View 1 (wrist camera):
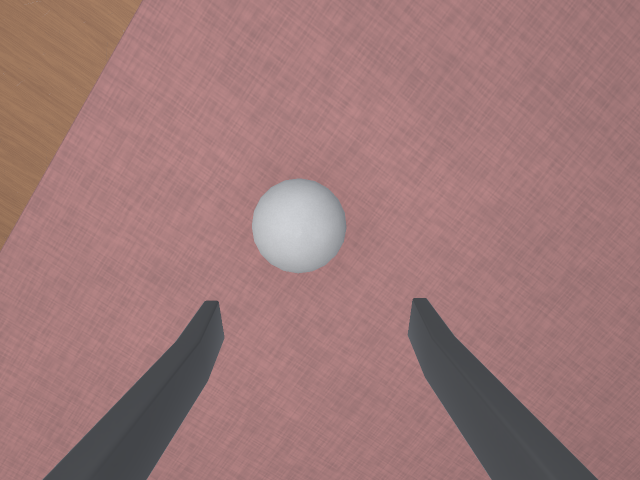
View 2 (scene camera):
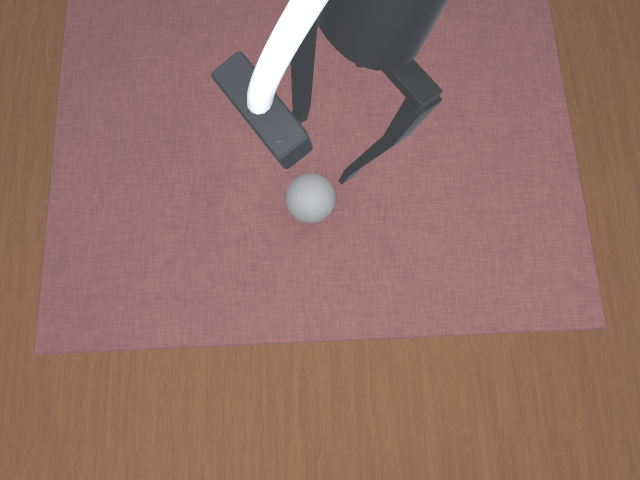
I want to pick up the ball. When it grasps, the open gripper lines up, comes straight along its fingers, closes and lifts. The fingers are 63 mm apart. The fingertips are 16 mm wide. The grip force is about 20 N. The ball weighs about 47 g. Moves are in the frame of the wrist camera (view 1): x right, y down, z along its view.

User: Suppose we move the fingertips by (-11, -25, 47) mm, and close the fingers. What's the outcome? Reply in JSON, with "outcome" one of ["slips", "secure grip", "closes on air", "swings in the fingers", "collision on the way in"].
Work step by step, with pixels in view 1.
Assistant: Open fingertips: (230, 244) and (360, 242)
Their height above the table: 55 mm
Way in: clear.
Between the pads: nothing. They close 2 mm short of it.
Answer: {"outcome": "closes on air"}
